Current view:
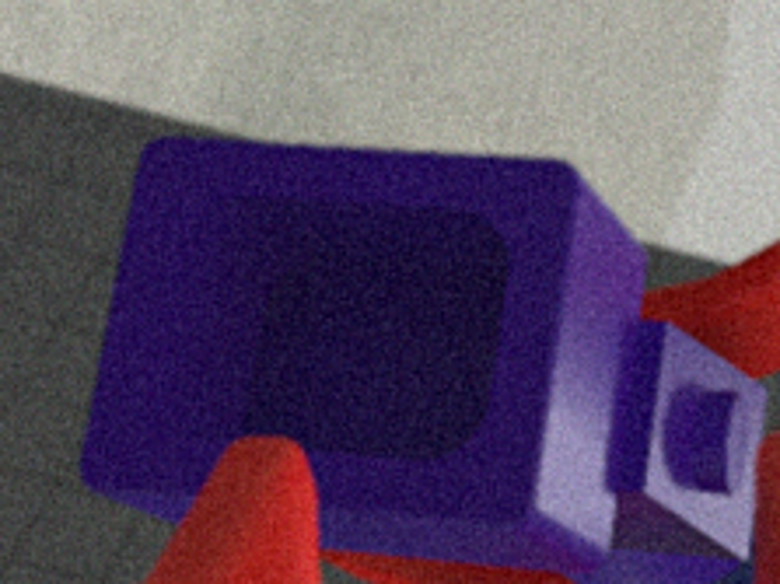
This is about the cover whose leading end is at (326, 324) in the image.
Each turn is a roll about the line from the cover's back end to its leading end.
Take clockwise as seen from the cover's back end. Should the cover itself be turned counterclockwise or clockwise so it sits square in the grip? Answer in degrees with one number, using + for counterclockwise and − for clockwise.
10
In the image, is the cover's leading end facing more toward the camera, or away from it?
toward
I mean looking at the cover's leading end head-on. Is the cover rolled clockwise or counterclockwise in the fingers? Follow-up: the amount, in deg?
counterclockwise, 10 degrees
